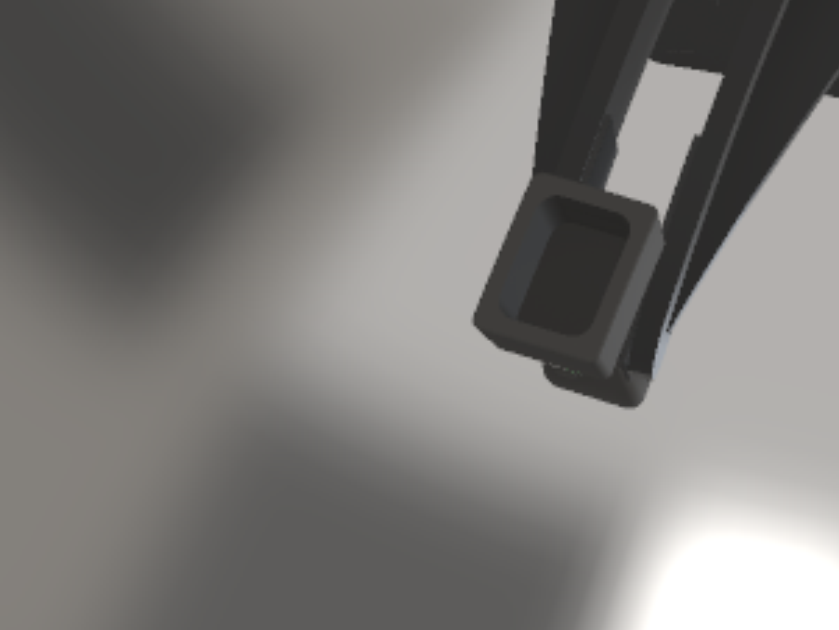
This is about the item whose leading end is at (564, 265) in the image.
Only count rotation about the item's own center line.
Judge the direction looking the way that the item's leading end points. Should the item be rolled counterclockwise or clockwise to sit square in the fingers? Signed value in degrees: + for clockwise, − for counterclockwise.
+4.9
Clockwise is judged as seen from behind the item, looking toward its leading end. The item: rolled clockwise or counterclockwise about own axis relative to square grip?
counterclockwise
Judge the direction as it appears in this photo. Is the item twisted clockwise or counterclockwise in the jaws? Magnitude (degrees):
clockwise, 4.9°
